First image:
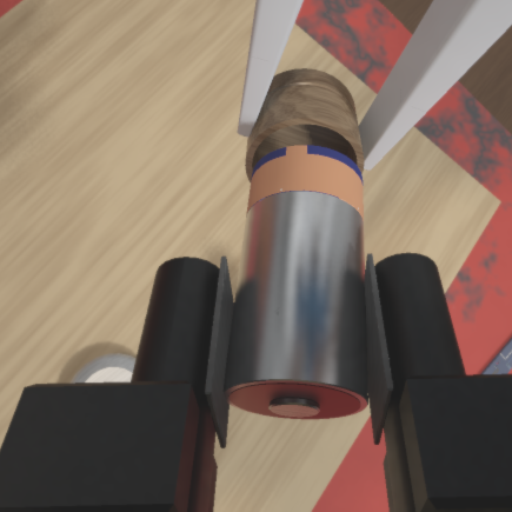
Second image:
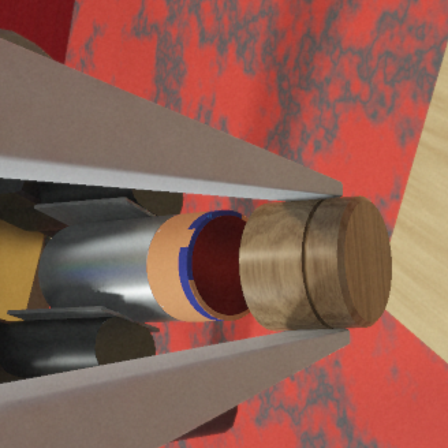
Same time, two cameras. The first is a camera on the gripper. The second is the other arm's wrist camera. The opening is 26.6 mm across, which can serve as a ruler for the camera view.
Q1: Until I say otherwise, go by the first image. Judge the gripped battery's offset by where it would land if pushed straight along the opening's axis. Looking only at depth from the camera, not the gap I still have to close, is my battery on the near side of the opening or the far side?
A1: It's on the near side.
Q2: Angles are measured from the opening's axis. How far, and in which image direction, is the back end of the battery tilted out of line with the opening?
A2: 4° to the left
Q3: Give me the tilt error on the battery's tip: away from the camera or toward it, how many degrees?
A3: Toward the camera, 11°
